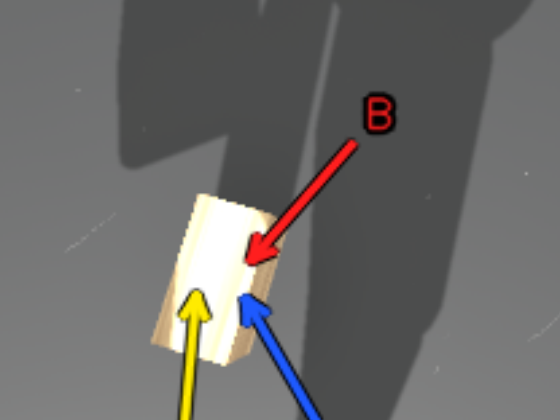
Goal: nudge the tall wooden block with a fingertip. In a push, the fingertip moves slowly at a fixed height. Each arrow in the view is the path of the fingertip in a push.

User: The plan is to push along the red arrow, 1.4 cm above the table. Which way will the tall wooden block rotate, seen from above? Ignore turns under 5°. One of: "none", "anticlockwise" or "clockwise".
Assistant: none
